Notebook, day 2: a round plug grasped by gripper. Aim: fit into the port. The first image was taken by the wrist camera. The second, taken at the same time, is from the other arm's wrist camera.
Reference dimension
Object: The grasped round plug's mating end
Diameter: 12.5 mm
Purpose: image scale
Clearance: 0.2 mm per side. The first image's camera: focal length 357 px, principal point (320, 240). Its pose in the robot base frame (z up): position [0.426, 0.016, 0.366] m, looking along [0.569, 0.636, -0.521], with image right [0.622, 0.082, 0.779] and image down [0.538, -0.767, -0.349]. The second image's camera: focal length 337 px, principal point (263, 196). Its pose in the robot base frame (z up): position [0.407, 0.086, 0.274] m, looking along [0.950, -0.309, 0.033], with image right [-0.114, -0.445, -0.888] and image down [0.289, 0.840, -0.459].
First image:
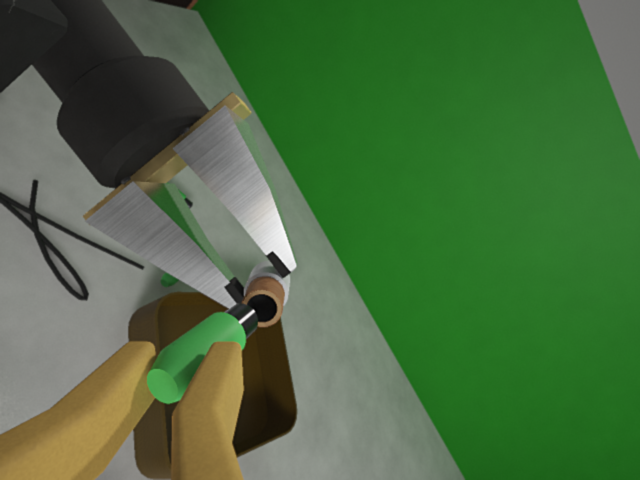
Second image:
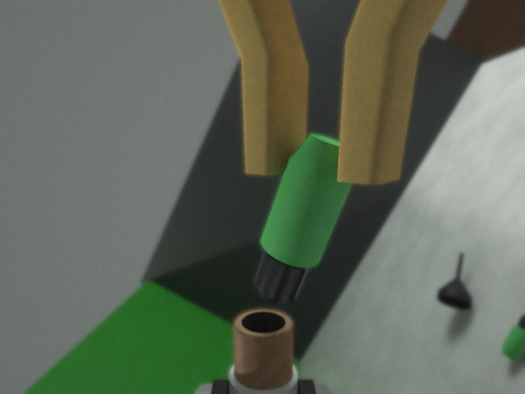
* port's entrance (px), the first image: (261, 308)
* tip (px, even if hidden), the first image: (246, 316)
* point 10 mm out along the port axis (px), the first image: (258, 319)
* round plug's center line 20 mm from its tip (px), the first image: (214, 342)
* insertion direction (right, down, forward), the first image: [-0.04, -0.24, 0.97]
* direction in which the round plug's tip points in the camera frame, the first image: [0.33, -0.24, 0.91]
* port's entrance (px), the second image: (263, 321)
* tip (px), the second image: (273, 292)
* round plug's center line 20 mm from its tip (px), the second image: (297, 229)
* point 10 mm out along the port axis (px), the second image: (263, 288)
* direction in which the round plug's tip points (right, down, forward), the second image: [-0.30, 0.90, 0.32]
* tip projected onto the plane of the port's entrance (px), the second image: (273, 329)
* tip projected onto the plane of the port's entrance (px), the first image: (250, 304)
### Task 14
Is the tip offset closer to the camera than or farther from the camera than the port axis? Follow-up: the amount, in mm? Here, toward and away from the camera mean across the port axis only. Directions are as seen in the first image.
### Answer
0 mm
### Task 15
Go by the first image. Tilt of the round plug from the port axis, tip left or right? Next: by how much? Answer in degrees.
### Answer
20° right
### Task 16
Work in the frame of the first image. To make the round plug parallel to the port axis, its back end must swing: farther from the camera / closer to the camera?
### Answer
closer
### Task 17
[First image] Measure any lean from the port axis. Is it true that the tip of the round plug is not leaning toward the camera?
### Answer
No
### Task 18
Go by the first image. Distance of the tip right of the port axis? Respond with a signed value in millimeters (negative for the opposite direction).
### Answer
-5
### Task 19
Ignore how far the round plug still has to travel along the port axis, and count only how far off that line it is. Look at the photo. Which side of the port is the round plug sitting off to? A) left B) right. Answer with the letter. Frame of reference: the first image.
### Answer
A
